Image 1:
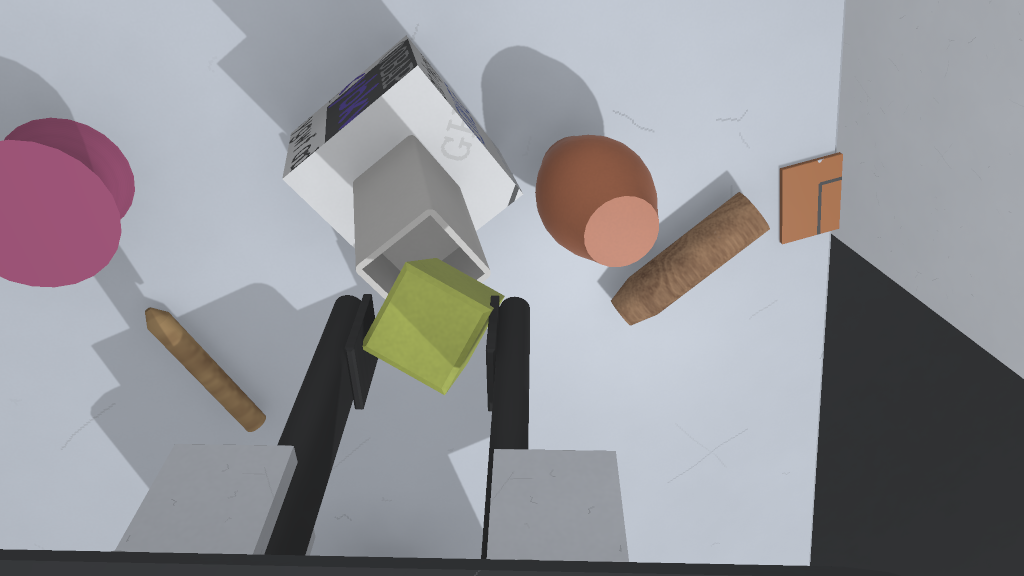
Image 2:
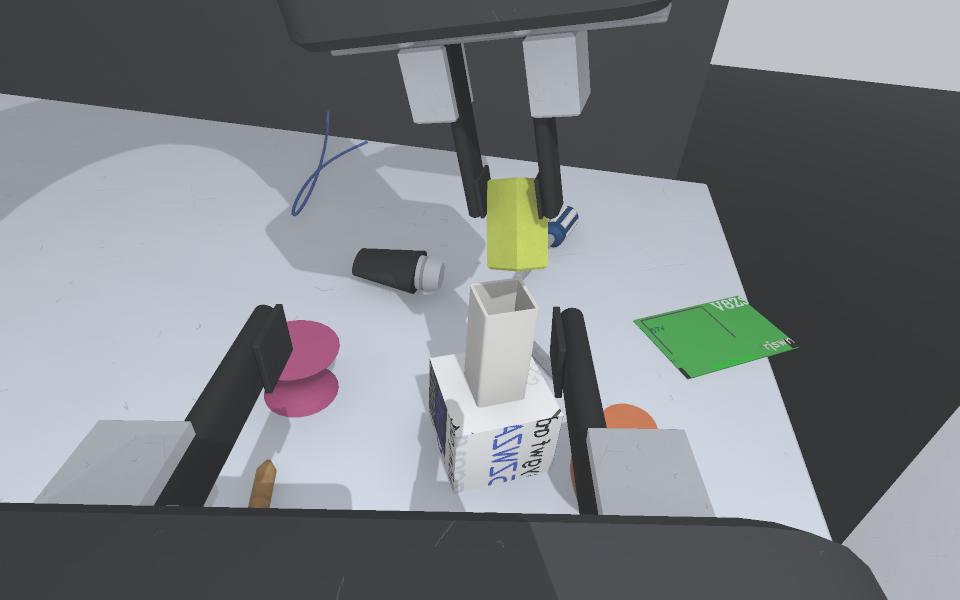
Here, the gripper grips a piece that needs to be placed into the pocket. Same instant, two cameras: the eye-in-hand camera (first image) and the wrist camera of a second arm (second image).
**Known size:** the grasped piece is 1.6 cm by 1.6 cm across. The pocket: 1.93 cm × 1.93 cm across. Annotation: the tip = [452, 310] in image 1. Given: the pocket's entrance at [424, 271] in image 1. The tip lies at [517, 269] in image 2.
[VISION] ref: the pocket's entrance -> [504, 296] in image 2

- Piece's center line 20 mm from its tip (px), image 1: [437, 321]
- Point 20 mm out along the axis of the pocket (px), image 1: [434, 319]
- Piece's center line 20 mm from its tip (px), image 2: [517, 215]
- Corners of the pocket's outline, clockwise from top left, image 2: [473, 285], [518, 279], [535, 308], [488, 315]
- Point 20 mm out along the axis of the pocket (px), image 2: [508, 254]
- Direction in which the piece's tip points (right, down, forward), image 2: [0.02, 0.99, 0.14]
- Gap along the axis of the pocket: 15 mm
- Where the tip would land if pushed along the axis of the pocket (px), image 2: [513, 301]
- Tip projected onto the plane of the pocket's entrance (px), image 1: [443, 275]

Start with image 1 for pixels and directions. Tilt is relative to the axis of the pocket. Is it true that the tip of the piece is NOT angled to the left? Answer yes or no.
yes

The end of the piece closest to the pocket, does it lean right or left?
It leans right.

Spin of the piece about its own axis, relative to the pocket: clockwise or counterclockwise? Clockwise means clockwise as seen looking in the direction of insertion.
Counterclockwise

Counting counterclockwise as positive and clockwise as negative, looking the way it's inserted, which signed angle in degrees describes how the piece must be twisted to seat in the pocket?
-23°

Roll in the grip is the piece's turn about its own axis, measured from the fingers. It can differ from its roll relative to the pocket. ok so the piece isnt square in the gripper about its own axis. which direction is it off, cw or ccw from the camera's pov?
cw

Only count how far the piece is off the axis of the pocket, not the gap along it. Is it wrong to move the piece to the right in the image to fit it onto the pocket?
Yes

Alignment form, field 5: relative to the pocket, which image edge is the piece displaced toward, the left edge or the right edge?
Right edge

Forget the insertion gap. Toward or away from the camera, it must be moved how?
Toward the camera

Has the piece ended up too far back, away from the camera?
Yes

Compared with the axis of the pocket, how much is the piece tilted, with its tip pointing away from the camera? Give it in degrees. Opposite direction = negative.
29

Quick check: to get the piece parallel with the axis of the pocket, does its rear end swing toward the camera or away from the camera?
Away
